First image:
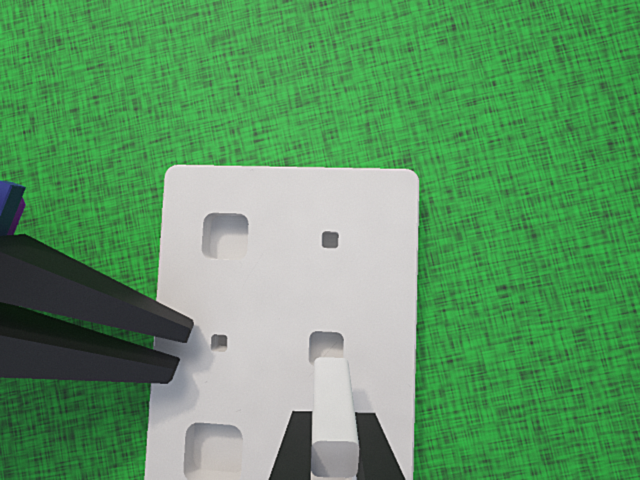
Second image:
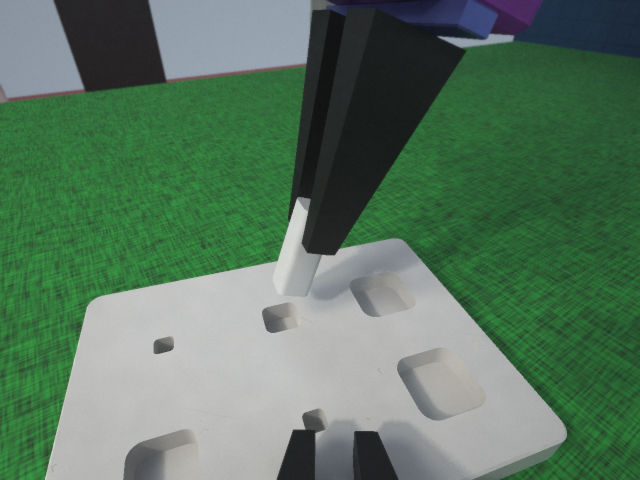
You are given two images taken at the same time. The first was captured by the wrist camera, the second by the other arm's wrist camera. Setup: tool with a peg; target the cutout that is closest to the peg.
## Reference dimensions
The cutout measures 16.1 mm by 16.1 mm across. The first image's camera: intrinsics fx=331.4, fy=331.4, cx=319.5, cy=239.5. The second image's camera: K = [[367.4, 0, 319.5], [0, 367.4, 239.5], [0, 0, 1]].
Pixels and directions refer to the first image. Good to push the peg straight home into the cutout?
Not yet. Swing the peg's tail end 6° left and 19° toward the camera, pivoting on its tip. Move the peg 4 mm left and 5 mm toward the camera. Then guide it straight in.
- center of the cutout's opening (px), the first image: [326, 349]
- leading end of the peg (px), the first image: [331, 372]
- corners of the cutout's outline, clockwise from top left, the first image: [309, 330], [344, 332], [343, 368], [308, 366]
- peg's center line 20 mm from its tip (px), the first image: [332, 409]
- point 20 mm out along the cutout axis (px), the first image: [323, 362]
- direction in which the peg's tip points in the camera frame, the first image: [0.00, -0.28, 0.96]
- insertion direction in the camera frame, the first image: [0.07, 0.06, 1.00]
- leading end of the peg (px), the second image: [289, 286]
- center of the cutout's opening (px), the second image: [281, 317]
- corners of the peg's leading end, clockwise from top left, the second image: [271, 276], [300, 278], [309, 297], [278, 295]
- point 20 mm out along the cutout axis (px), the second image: [278, 284]
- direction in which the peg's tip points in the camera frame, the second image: [-0.31, 0.86, 0.41]
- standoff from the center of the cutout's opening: 15 mm
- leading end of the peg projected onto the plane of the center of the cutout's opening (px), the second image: [291, 309]
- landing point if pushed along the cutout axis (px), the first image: [332, 361]

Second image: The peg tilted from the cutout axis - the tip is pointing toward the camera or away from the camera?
toward

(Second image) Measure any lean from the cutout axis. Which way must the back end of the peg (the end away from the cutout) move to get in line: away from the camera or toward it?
Toward it
